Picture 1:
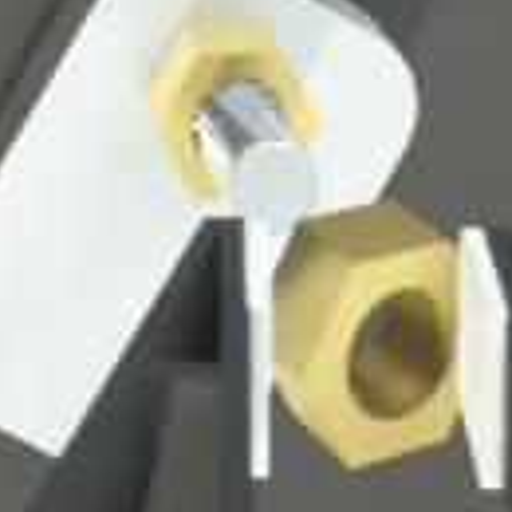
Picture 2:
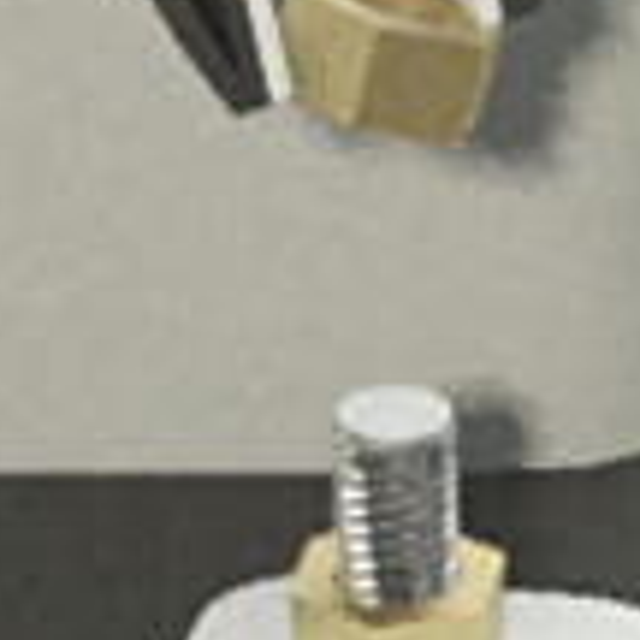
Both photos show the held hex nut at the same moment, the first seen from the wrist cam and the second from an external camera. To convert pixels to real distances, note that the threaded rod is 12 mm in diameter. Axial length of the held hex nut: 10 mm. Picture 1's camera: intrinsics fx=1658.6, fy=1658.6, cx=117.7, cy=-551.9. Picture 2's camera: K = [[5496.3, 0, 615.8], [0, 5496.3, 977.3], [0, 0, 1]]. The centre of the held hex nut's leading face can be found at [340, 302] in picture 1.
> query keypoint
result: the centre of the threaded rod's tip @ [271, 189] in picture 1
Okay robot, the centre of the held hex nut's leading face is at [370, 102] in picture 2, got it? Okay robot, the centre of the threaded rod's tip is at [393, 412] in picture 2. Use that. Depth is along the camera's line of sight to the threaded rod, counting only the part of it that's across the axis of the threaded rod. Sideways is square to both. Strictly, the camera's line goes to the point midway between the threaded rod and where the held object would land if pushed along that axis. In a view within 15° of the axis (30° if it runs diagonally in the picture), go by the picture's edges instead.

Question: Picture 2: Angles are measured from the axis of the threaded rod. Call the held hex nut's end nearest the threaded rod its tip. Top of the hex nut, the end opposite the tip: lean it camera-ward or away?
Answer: Camera-ward

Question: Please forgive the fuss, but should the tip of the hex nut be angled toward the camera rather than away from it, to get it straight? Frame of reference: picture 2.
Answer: No

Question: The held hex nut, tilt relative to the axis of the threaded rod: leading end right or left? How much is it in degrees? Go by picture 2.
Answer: left, 17°

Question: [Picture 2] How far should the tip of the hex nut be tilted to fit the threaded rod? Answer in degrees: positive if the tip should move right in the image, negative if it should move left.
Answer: +17°

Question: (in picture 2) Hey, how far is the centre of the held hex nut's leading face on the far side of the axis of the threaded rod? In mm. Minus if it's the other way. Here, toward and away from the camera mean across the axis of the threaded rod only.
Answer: 3

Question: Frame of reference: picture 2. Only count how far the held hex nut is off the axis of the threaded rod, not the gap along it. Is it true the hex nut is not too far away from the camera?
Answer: No

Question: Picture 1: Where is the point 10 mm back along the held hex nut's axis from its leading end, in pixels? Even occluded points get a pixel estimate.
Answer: [399, 352]

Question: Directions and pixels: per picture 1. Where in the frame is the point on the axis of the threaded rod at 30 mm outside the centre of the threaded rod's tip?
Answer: [342, 328]

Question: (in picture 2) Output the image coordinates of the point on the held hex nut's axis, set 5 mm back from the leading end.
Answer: [384, 51]

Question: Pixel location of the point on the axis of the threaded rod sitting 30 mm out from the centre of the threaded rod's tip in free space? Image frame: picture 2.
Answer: [387, 123]

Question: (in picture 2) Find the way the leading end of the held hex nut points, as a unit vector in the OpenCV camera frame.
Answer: [-0.29, 0.86, 0.41]

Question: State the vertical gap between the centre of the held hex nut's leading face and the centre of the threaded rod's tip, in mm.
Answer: 31 mm

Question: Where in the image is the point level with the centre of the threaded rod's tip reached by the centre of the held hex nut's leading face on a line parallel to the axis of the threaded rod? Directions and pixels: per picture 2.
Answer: [376, 398]

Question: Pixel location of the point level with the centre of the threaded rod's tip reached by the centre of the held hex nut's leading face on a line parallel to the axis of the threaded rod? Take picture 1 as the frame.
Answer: [267, 162]

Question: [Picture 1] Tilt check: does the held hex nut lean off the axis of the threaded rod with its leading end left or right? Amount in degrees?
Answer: left, 16°

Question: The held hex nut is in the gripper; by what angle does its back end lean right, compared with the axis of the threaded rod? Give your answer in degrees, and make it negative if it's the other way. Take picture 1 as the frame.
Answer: 16
